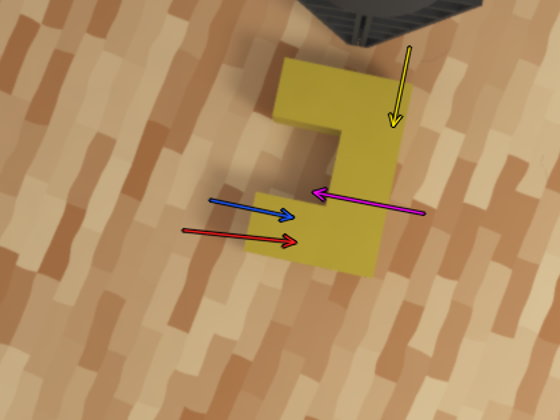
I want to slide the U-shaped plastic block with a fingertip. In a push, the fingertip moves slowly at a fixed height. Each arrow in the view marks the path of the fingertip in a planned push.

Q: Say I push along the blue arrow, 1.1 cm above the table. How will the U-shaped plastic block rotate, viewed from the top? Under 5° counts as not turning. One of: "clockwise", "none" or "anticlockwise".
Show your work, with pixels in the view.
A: The push goes from [210, 200] to [291, 217].
In the view, it goes mostly right.
The center of mass is at [336, 171].
The push's line passes below the center of mass.
Pushing right, below the center of mass, turns it counterclockwise.
Answer: anticlockwise
